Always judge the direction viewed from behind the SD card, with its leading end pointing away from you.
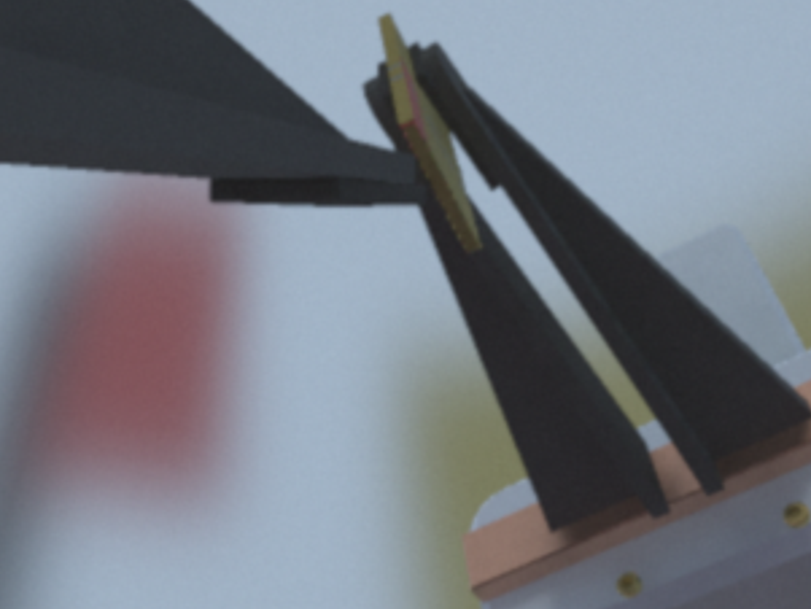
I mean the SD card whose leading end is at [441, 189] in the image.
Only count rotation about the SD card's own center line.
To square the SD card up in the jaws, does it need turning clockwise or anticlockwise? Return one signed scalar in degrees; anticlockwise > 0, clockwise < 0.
-6.8
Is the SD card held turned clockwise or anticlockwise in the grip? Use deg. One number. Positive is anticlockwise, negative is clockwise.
6.8
